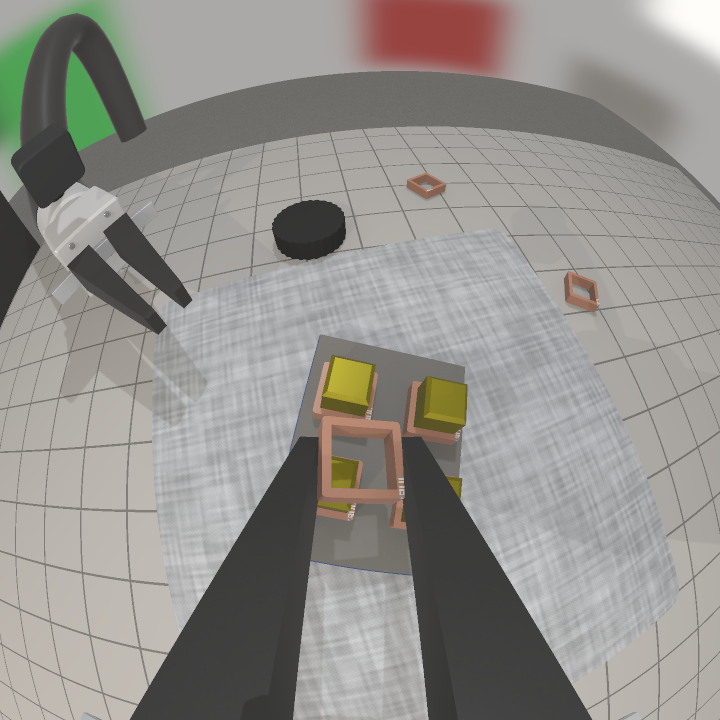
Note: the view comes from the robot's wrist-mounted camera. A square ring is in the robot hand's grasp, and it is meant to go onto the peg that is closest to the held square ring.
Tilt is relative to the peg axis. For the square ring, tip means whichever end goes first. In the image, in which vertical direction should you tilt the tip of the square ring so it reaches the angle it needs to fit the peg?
Up

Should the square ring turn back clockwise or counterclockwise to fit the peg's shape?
clockwise

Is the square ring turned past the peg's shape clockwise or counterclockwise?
counterclockwise

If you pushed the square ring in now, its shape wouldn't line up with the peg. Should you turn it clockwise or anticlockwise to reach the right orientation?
Turn it clockwise.

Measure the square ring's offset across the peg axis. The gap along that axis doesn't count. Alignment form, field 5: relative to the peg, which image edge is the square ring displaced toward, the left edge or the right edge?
Right edge

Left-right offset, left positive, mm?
-8.6 mm

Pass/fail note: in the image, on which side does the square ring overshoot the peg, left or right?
Right

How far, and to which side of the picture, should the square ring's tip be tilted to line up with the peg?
8° to the right

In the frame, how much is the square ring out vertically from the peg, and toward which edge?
3.4 mm, toward the top edge
